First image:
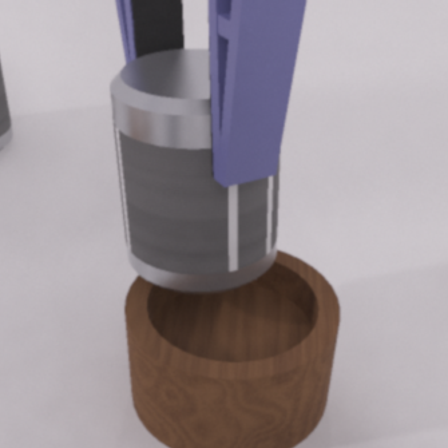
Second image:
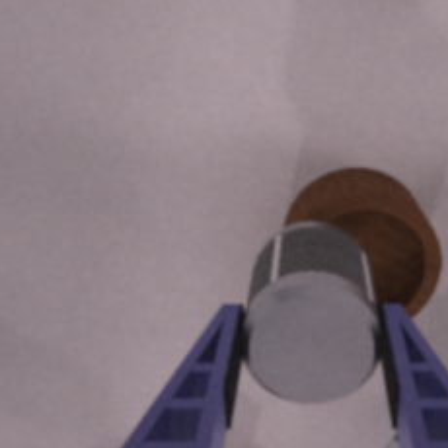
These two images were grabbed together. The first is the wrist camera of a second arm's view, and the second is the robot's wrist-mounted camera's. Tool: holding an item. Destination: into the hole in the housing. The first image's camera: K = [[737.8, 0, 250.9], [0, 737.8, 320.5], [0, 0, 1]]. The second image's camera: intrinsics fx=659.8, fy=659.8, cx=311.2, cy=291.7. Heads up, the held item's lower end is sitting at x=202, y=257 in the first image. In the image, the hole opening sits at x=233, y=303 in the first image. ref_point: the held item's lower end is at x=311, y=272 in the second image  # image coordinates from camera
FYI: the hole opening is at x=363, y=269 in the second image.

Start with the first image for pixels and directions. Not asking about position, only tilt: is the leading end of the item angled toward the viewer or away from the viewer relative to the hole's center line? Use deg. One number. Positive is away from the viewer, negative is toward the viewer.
-3
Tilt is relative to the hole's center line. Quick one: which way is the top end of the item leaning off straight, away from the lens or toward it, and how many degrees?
Away from the lens, 3°
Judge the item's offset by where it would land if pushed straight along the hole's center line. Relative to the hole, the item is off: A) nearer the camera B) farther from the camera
B
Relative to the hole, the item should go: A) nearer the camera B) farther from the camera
A
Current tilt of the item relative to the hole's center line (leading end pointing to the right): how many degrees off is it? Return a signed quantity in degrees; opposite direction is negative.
2
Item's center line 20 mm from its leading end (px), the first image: x=199, y=169
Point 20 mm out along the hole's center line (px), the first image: x=236, y=217
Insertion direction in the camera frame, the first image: [-0.04, 0.76, 0.65]
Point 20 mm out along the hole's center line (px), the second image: x=375, y=304
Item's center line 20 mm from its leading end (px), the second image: x=311, y=309
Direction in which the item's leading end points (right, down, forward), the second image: [0.00, -0.46, 0.89]
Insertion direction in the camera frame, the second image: [-0.07, -0.46, 0.89]
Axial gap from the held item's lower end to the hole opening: 1.8 mm
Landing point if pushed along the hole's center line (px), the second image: x=311, y=269
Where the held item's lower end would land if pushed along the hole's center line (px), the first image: x=202, y=264
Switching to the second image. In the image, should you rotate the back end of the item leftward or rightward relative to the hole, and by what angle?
Rightward, 4°
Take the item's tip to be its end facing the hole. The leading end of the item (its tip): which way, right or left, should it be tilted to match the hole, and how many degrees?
Left, 4°
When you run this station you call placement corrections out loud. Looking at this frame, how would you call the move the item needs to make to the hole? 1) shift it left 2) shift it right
2
